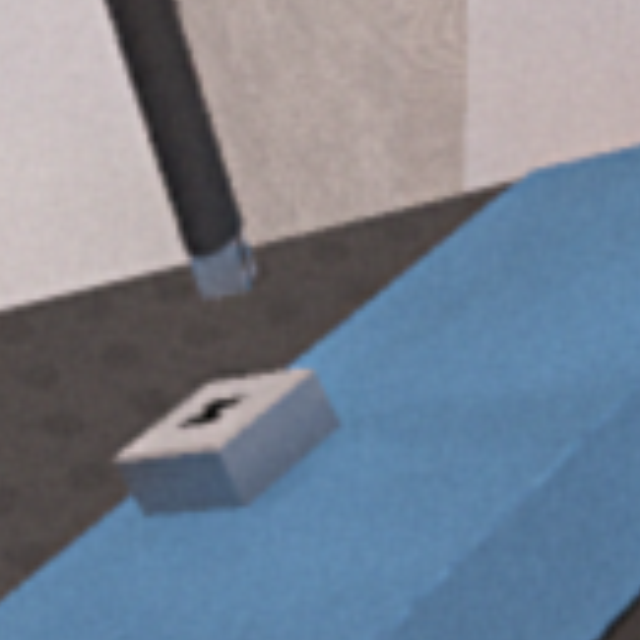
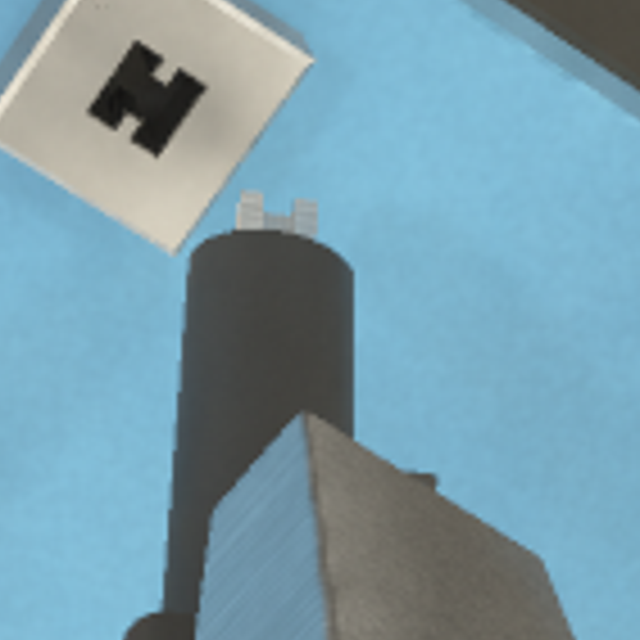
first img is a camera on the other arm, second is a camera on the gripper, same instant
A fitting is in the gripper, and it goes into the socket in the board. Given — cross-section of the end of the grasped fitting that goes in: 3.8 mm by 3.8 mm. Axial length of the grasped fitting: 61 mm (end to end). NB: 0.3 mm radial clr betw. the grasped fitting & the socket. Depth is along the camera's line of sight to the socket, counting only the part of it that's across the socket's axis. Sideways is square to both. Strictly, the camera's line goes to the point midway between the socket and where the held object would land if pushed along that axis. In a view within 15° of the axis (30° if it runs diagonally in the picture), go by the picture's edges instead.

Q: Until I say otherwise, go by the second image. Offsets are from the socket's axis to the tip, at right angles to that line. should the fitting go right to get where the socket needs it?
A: no
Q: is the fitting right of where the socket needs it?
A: yes
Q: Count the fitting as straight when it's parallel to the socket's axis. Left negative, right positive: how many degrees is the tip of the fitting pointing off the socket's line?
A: 11°
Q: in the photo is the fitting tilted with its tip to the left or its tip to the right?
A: right
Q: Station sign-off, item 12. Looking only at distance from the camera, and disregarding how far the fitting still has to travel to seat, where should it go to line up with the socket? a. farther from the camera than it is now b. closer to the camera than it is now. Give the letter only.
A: b
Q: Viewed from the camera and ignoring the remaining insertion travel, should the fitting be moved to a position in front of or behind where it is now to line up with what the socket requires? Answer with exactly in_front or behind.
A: in_front
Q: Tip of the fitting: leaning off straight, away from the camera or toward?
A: Toward
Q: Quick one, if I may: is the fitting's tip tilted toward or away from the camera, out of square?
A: Toward
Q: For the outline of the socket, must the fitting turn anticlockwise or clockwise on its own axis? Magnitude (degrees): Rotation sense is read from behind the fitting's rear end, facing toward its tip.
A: 26° clockwise
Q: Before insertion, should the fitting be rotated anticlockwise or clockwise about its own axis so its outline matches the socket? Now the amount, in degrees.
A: 26° clockwise
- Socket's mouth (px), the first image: (212, 411)
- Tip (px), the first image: (229, 285)
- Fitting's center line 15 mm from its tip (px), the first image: (176, 117)
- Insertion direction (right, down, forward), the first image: [0.44, 0.86, 0.27]
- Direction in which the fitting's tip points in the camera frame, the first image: [0.30, 0.85, 0.45]
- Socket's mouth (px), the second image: (146, 99)
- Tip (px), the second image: (272, 226)
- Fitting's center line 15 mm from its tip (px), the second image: (267, 382)
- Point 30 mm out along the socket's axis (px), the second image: (214, 296)
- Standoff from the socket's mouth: 8 mm
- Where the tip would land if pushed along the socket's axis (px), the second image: (253, 179)
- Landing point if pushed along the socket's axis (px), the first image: (269, 367)
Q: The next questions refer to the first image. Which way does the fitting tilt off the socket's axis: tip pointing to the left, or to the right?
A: Left
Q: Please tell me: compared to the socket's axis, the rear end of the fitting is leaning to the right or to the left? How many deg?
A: 8° right
